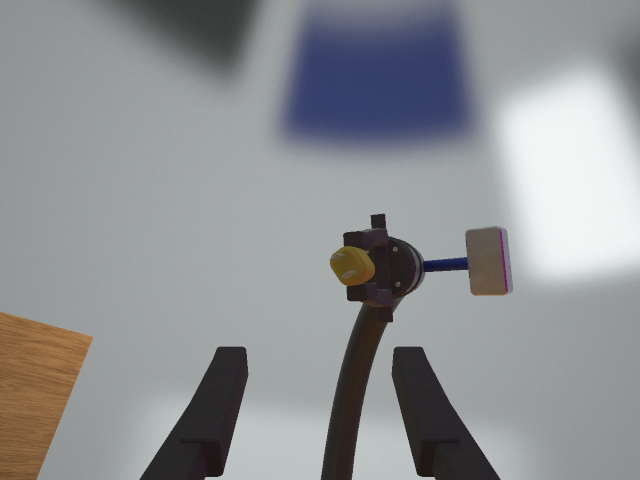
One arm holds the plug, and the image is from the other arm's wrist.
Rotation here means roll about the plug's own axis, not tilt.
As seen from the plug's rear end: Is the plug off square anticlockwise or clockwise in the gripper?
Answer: clockwise
